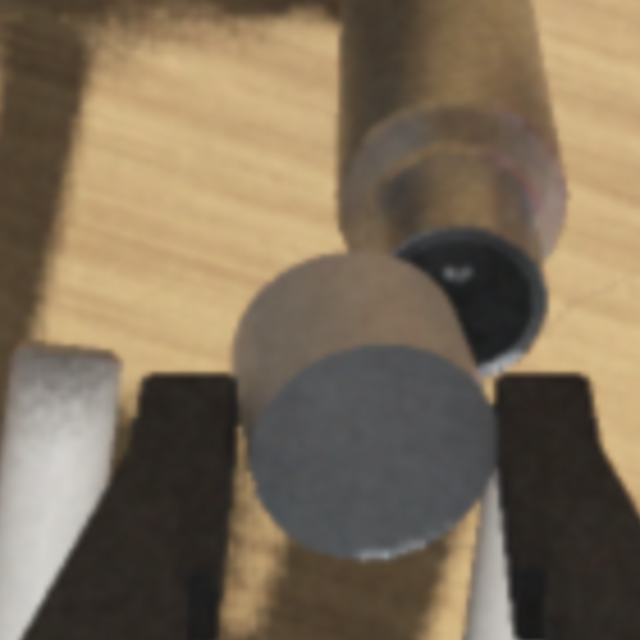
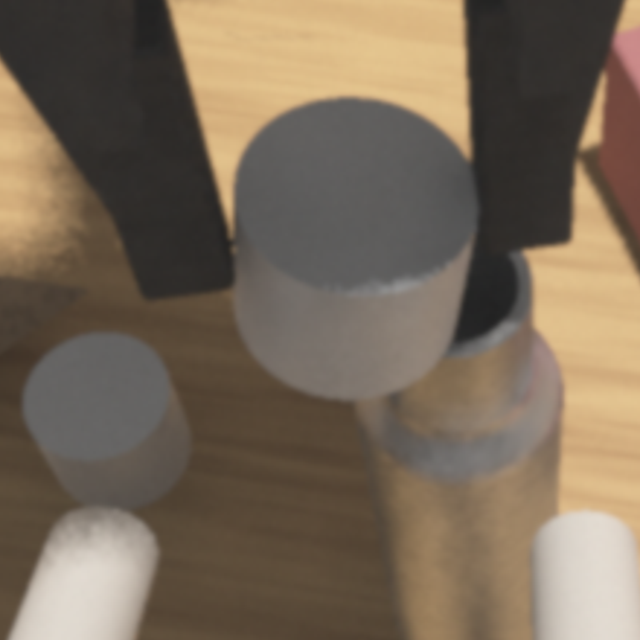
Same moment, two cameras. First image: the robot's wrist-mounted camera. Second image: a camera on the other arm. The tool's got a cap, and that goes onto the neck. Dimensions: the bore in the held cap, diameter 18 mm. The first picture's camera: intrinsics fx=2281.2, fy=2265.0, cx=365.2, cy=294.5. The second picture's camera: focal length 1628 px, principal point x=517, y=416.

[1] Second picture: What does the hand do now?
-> Swing the cap's back end 8° left, pivoting on its leading end. Shift the cap 10.5 mm right and 3.2 mm away from the camera. Then slide it straight on.
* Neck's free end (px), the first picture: x=459, y=306
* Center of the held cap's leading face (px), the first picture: x=345, y=353
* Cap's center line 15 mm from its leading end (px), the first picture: x=369, y=435
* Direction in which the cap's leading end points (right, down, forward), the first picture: [-0.15, -0.45, 0.88]
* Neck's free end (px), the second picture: x=451, y=284
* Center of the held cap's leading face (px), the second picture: x=346, y=305
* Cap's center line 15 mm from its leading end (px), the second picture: x=355, y=214
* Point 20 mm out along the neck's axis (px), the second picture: x=443, y=165
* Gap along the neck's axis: 3.7 mm
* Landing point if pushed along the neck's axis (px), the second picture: x=350, y=324
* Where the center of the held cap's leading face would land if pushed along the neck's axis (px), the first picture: x=345, y=334

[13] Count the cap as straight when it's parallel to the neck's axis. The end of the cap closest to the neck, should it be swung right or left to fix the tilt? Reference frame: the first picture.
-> It should be swung right.
